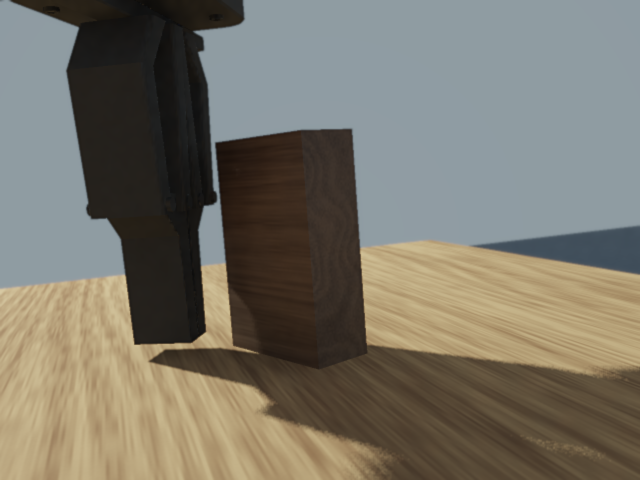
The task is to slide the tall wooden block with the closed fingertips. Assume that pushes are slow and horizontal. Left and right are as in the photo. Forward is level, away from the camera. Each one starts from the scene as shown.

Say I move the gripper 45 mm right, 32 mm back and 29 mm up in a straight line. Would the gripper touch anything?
Yes.

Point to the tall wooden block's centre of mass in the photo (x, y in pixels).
(288, 244)

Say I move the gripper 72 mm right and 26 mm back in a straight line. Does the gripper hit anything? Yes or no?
Yes
